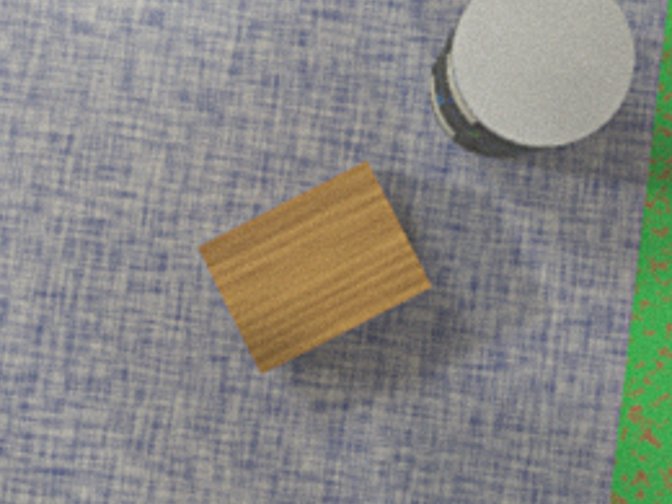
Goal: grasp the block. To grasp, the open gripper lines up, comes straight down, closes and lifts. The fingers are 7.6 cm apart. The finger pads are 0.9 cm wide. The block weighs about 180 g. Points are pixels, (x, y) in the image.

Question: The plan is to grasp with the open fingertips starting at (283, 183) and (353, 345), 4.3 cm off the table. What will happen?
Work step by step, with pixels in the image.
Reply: Way in: clear.
The fingers overlap it by 2.3 cm from their tips.
Width at the pads: 5.8 cm
Once gripped, the pads press on it head-on.
Weight: about 180 g
Center of mass: (316, 262), 0.3 cm horizontally from the middle of where it's gripped
The pads can hold that.
Answer: It's held firmly, and lifts cleanly.
